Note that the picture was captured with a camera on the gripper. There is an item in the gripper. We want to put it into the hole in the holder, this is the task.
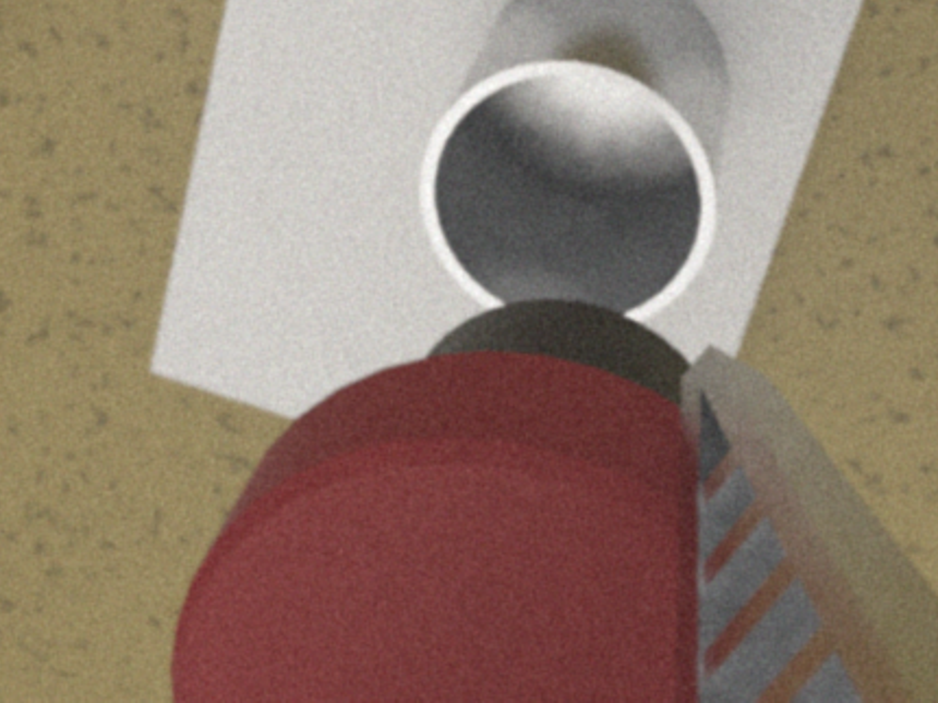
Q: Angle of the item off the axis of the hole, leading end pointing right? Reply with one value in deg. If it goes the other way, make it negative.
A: +1
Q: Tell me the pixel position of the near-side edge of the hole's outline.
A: (598, 79)
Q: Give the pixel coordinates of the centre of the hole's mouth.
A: (565, 201)
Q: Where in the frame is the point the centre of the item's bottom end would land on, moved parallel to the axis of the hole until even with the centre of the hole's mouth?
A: (622, 193)
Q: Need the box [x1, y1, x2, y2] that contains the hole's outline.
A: [433, 74, 701, 322]
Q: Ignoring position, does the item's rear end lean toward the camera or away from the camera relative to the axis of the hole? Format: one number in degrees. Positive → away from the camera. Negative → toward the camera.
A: -1
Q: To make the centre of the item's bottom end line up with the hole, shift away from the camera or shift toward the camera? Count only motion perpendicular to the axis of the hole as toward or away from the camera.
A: Away
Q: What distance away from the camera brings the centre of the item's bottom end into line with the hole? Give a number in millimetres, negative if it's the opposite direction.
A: +2.7
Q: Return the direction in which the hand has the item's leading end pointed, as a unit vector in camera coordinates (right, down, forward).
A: [0.19, -0.31, 0.93]
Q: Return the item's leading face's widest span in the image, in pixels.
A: 331 px
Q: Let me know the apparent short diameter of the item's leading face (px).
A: 283 px
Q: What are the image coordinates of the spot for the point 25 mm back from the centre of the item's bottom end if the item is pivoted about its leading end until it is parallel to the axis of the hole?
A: (509, 667)
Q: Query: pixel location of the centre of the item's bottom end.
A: (561, 448)
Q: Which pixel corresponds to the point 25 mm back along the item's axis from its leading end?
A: (506, 663)
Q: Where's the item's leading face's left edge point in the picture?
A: (404, 400)
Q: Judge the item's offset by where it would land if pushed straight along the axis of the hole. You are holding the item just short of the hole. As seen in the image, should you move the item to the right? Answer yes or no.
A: No
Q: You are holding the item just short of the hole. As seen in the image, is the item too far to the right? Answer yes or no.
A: Yes
